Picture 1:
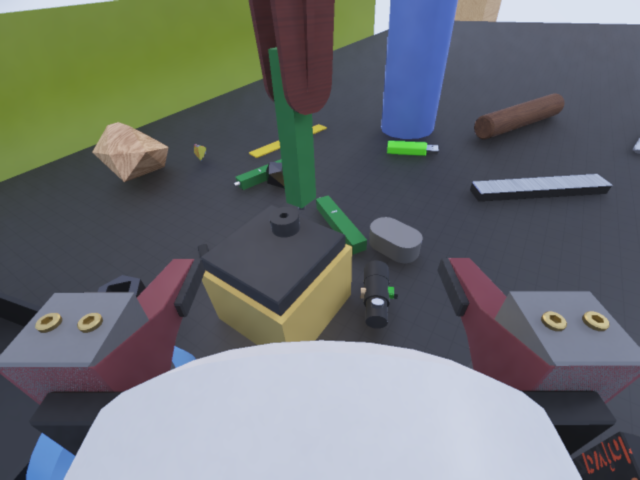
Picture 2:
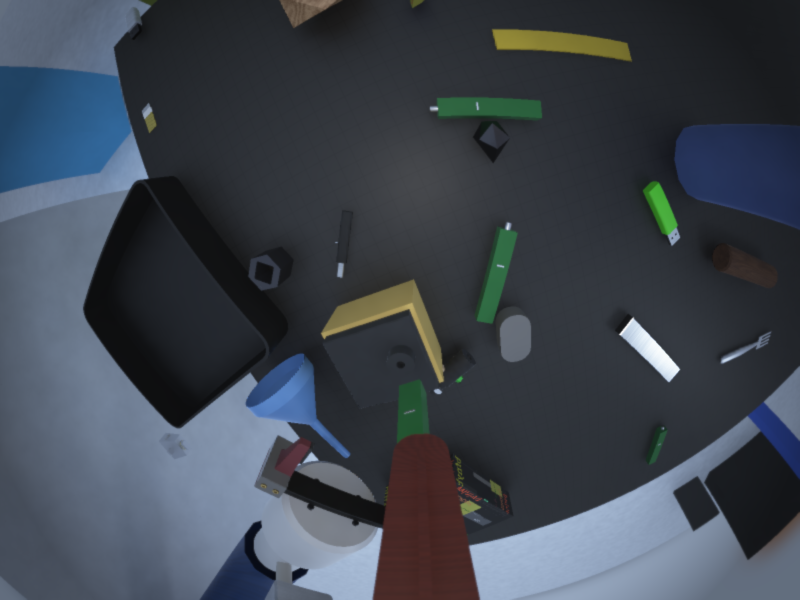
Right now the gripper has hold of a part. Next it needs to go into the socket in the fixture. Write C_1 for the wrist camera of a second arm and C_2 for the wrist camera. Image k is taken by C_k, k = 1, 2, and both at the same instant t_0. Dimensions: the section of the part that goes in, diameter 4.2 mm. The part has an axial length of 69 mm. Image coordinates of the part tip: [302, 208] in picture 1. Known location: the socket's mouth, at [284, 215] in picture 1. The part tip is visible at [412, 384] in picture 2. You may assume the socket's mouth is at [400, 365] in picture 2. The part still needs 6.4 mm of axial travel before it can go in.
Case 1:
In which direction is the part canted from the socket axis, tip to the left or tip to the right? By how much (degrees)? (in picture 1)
left, 1 degree
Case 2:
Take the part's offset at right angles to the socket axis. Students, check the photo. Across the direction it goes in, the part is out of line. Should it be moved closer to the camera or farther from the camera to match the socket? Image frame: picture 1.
Farther
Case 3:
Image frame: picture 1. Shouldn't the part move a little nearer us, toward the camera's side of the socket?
No
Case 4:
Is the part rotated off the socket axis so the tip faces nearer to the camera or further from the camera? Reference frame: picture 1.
nearer
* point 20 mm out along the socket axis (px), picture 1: [278, 182]
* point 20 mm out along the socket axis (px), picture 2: [397, 387]
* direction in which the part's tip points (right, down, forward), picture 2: [0.02, -0.34, 0.94]
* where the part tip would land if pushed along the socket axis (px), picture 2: [413, 377]
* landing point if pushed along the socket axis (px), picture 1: [303, 218]
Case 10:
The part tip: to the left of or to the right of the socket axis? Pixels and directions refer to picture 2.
right
